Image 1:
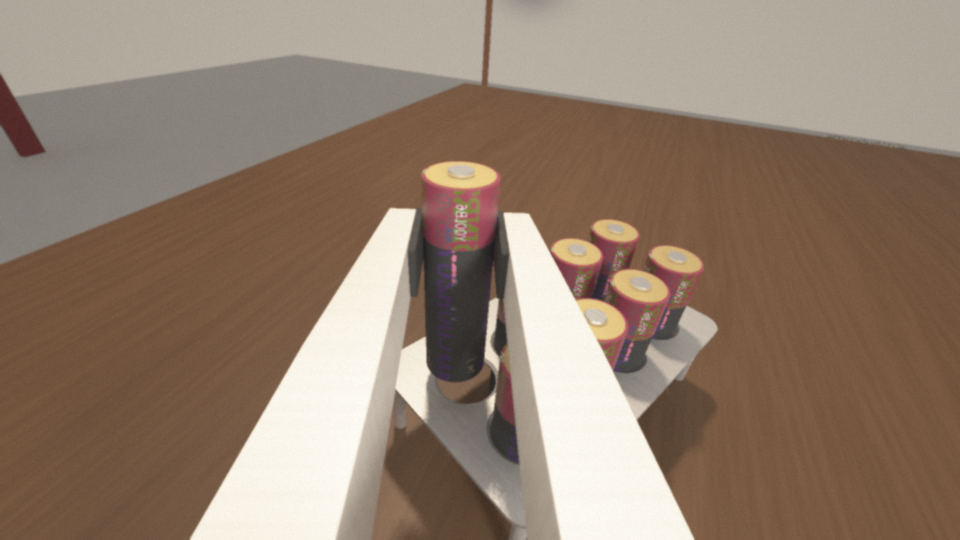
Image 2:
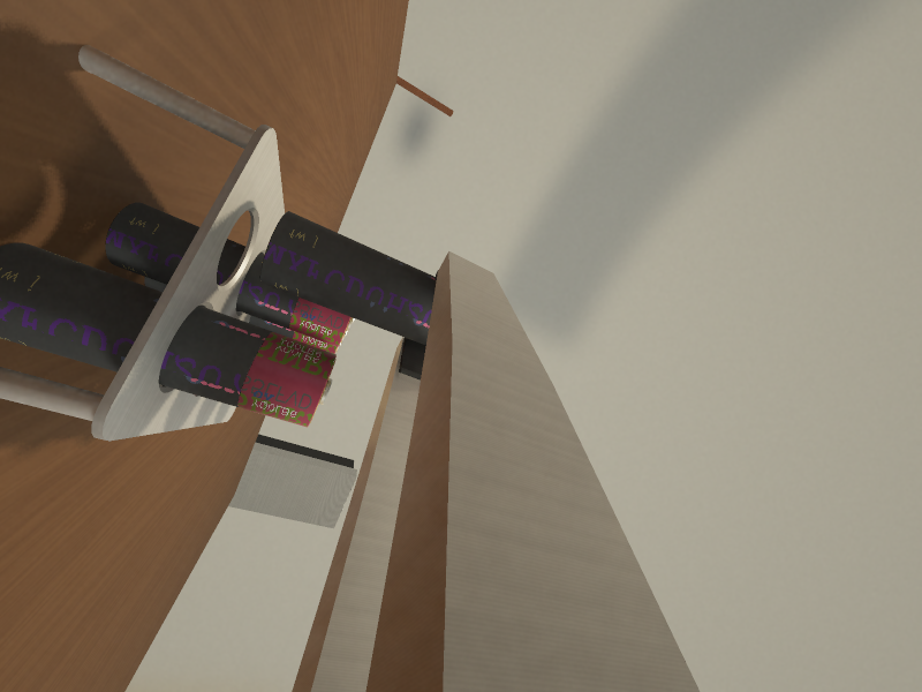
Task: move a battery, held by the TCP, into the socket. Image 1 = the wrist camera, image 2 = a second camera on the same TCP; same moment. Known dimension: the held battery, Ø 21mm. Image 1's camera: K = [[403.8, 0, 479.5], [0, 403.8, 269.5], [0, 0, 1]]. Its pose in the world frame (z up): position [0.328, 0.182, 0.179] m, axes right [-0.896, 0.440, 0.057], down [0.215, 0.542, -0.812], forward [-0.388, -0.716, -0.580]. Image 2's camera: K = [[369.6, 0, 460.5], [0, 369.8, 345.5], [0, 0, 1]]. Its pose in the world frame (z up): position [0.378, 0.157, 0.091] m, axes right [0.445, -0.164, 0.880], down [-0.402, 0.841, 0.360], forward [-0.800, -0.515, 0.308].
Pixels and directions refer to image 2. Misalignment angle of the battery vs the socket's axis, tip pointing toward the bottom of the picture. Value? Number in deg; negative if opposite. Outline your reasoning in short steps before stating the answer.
Tip at [275, 247]
30 mm back along its center line: [379, 290]
If it were straight, that would be at [379, 292]
The difference has a component of 1.5 px toward the top of the picture
At about 3.36 px/mm, that's 1.5 / 3.36 = 0.4 mm
Its tail end leans asin(0.4 / 30) = 1° that way, so its tip points toward the bottom of the picture
Final answer: +1
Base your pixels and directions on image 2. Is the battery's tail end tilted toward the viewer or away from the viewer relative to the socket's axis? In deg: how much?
Away, 1 degree
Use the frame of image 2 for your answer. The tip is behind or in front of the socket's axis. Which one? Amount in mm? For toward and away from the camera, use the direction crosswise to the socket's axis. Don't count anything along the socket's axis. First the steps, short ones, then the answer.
Image 2: tip at [275, 247], socket at [239, 250]
Image 1: tip at [455, 360], socket at [467, 377]
Let g be the gap along the axis, d the offset away from image 2's camera, and s the offset downward in image 2
s ≈ -4.5 mm
In image 2 it looks 7.3 mm out along the axis: 0.96 g + 0.26 d + 0.01 s = 7.3
In image 1 it looks 5.8 mm out along the axis: 0.64 g + 0.68 d - 0.36 s = 5.8
Solving: g = 8.0 mm, d = -1.4 mm
Final answer: In front, 1.4 mm
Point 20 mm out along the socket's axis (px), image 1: [469, 339]
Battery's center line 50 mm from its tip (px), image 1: [459, 239]
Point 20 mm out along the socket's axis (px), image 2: [313, 281]
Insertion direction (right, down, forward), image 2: [-0.88, -0.36, -0.31]
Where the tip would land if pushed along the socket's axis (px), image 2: [244, 234]
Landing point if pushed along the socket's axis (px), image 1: [454, 374]
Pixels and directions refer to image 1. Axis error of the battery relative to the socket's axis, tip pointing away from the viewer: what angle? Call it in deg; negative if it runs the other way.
-2
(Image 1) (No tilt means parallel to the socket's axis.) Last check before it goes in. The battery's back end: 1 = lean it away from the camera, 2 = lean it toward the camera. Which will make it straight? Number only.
2
